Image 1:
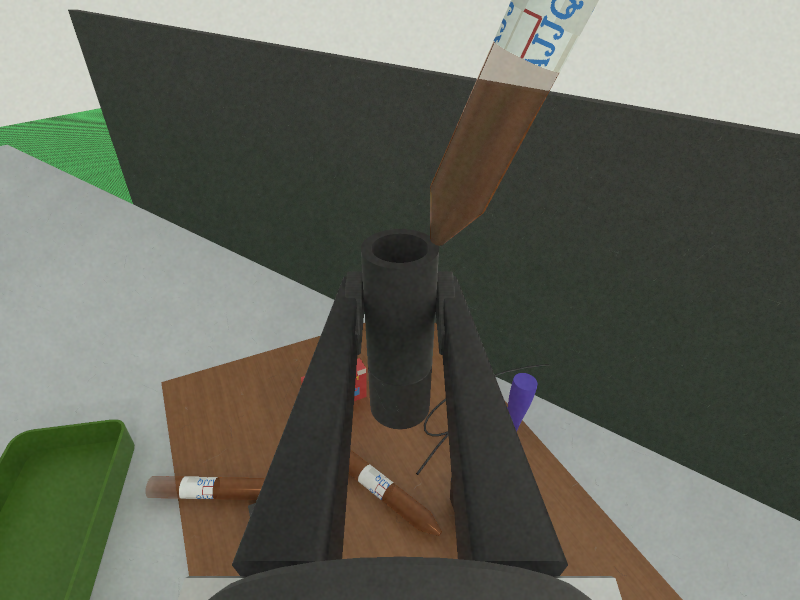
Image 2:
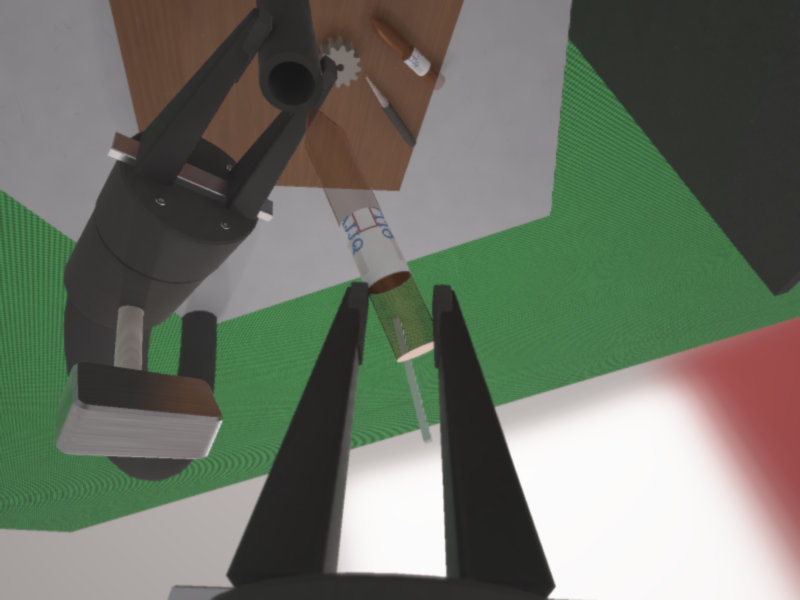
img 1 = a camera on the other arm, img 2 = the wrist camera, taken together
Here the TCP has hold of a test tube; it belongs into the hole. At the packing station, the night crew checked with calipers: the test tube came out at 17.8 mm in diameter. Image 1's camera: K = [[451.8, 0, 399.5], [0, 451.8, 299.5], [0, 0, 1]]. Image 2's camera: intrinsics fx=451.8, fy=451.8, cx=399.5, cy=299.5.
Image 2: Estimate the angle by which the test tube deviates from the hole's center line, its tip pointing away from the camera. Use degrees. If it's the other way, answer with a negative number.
-14.9
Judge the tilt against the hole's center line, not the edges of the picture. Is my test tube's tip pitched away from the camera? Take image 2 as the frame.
No.
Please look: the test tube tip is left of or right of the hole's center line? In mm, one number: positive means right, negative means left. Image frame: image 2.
7.0
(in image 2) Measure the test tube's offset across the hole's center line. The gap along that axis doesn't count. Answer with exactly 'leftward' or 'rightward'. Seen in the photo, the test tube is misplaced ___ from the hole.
rightward
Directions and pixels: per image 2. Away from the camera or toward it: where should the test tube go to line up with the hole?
Toward it
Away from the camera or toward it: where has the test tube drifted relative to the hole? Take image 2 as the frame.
Away from it
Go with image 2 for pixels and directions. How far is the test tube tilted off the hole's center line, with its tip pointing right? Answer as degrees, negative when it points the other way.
-13.7
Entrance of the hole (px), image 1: x=400, y=247
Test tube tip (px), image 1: x=436, y=241
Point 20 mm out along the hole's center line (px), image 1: x=400, y=190
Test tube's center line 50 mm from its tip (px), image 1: x=514, y=81
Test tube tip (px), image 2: x=312, y=111
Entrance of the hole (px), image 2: x=291, y=84
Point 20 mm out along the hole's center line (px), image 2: x=294, y=113
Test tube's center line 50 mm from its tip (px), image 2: x=355, y=207
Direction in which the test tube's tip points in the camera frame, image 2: [-0.40, -0.88, 0.27]
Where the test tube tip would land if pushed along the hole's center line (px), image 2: x=311, y=105
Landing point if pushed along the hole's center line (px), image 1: x=436, y=252
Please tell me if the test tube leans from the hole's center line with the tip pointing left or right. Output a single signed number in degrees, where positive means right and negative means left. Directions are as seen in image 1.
-20.1
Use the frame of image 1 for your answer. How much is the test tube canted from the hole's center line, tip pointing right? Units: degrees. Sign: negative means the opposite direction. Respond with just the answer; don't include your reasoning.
-20.1
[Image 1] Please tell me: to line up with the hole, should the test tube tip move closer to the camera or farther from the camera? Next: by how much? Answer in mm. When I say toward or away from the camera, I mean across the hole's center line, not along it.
Farther, 2.7 mm
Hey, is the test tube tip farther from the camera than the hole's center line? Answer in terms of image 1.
No
